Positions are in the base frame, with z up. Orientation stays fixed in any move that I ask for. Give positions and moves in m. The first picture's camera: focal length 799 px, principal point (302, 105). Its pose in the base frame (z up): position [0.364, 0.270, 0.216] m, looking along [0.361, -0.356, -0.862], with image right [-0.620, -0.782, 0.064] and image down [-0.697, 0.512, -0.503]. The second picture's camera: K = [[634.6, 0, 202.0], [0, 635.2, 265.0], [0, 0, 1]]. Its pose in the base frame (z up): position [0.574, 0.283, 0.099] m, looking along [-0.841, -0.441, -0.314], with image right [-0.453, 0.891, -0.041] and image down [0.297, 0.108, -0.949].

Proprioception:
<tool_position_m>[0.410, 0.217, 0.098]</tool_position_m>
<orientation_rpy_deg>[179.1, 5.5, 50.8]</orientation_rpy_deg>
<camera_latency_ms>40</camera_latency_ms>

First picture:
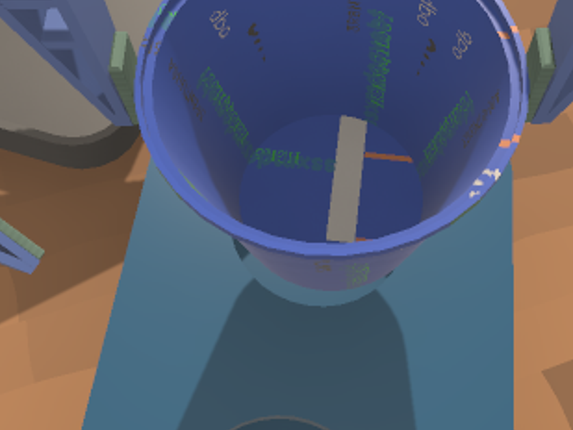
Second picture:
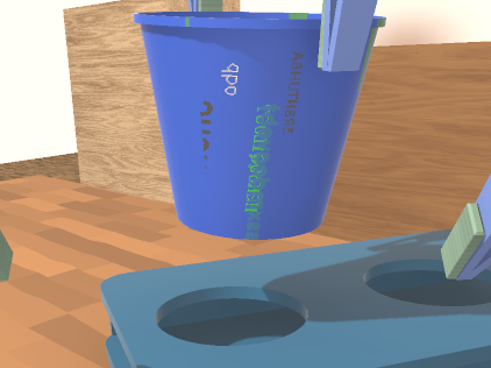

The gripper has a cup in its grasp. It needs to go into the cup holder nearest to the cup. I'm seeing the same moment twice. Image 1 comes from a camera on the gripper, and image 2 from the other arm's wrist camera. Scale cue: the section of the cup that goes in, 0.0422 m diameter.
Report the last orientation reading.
[179.1, 5.5, 50.8]
